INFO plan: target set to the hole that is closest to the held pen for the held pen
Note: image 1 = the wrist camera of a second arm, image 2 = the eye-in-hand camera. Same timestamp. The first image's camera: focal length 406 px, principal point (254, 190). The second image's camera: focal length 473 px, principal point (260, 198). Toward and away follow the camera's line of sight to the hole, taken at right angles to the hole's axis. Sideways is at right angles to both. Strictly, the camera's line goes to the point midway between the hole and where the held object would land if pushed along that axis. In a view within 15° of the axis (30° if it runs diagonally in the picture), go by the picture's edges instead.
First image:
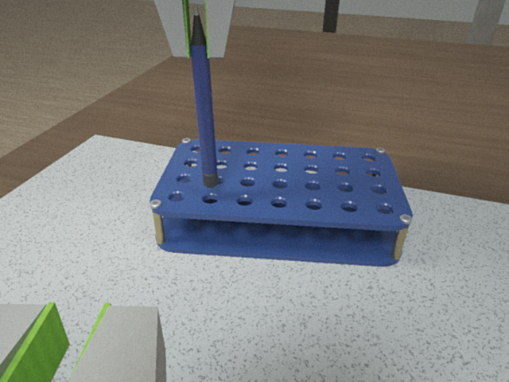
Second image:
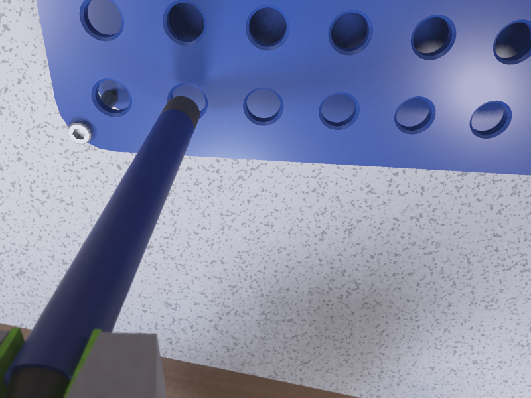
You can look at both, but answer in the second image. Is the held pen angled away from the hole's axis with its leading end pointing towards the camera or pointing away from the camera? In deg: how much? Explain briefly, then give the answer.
Leading end at (183, 111)
50 mm back along its center line: (120, 237)
If it were straight, that would be at (127, 235)
The difference has a component of 4.8 px away from the camera
At about 5.11 px/mm, that's 4.8 / 5.11 = 0.9 mm
Its tail end leans asin(0.9 / 50) = 1° that way, so its leading end points towards the camera
So: towards, 1 degree
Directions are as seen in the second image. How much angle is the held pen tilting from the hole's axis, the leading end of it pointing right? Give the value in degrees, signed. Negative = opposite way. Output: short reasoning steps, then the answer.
Leading end at (183, 111)
50 mm back along its center line: (120, 237)
If it were straight, that would be at (127, 235)
The difference has a component of 5.4 px left
At about 6.78 px/mm, that's 5.4 / 6.78 = 0.8 mm
Its tail end leans asin(0.8 / 50) = 1° that way, so its leading end points right
So: 1
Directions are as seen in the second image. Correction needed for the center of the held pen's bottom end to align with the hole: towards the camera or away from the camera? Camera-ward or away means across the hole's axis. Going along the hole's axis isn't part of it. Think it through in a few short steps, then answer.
The second image: leading end at (183, 111), hole at (187, 102)
The first image: leading end at (210, 184), hole at (210, 198)
Let g be the gap along the axis, d the offset away from the second image's camera, and s the offset to the right in the second image
s ≈ -0.1 mm
In the second image it looks 2.3 mm out along the axis: 0.39 g + 0.92 d = 2.3
In the first image it looks 7.5 mm out along the axis: 0.82 g - 0.46 d - 0.33 s = 7.5
Solving: g = 8.5 mm, d = -1.1 mm
So: away
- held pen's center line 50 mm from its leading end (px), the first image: (203, 99)
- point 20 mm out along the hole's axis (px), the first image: (208, 167)
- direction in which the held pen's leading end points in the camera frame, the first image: [0.01, 0.83, 0.56]
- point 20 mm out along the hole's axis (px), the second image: (173, 135)
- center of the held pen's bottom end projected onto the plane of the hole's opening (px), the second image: (188, 98)
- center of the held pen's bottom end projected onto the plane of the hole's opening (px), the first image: (211, 197)
